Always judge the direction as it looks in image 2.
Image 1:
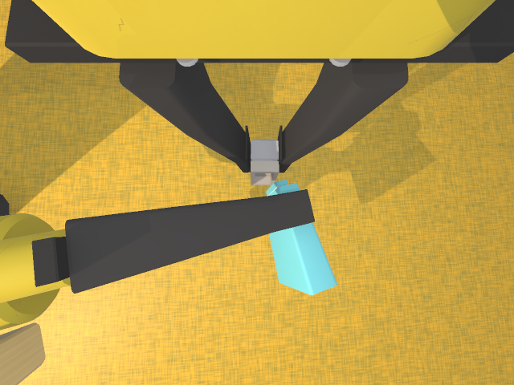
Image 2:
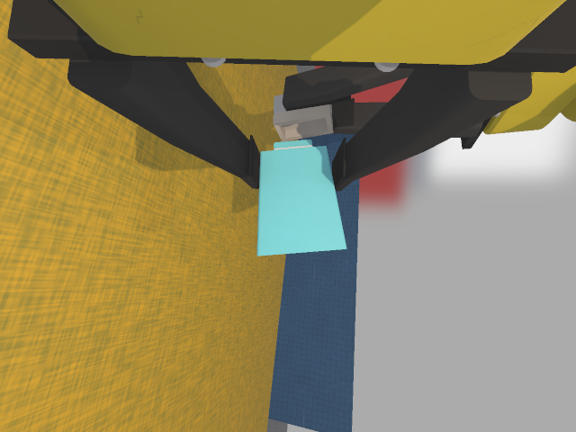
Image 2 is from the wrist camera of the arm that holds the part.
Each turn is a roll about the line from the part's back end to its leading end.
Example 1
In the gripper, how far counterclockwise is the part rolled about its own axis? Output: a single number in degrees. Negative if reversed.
2
